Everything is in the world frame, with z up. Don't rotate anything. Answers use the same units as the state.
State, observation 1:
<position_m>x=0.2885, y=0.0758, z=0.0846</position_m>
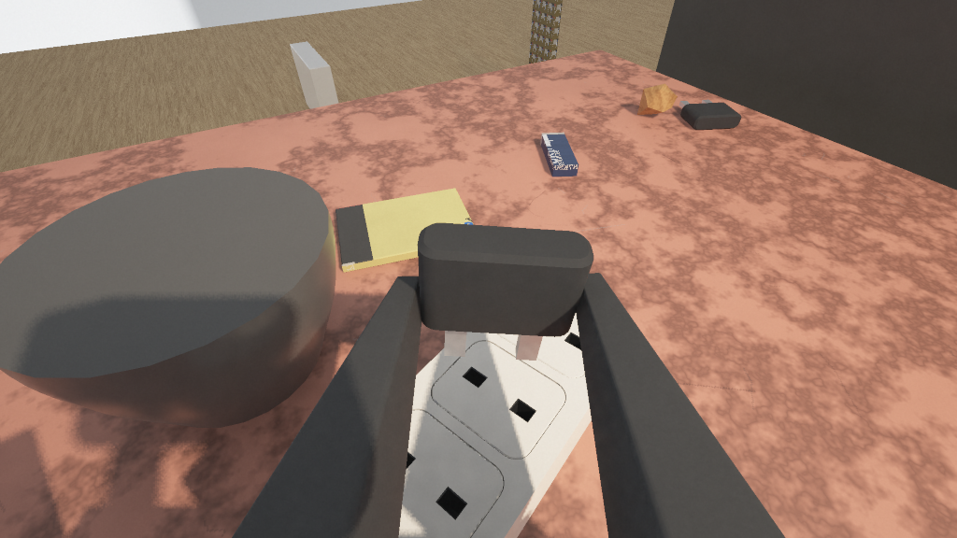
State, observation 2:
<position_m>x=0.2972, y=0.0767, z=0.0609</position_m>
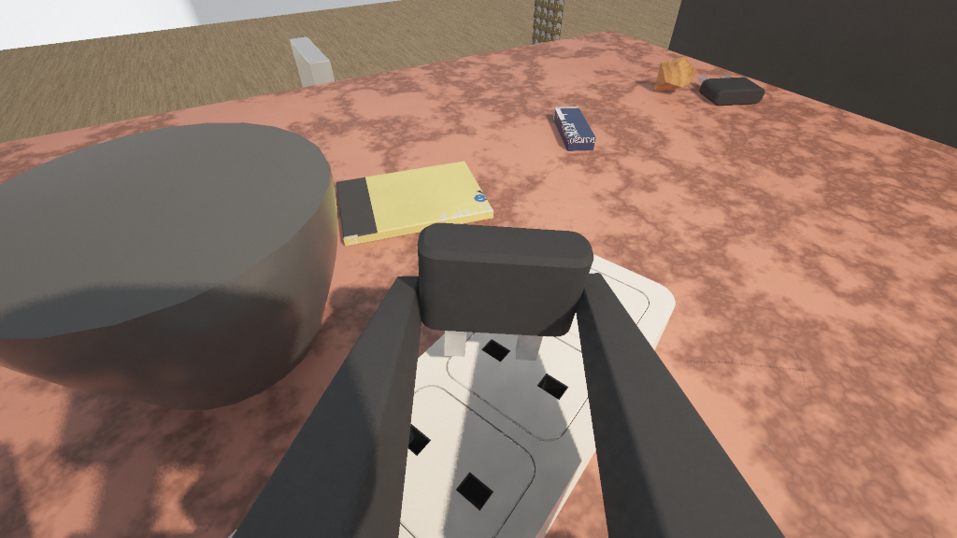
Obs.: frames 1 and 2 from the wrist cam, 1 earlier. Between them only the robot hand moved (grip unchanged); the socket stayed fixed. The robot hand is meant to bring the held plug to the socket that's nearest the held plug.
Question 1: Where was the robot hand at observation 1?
x=0.2885, y=0.0758, z=0.0846
